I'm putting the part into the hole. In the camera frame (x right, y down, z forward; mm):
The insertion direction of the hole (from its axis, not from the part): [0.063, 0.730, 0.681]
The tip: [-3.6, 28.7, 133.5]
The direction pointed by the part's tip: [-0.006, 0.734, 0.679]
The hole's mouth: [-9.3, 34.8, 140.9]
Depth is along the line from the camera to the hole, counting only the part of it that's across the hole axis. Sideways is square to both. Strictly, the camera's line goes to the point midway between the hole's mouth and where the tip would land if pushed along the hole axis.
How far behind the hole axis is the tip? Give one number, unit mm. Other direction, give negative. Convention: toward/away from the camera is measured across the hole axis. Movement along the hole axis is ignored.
-2.4
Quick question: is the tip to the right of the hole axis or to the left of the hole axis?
right
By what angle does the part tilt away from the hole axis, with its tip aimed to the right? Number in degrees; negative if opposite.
-4
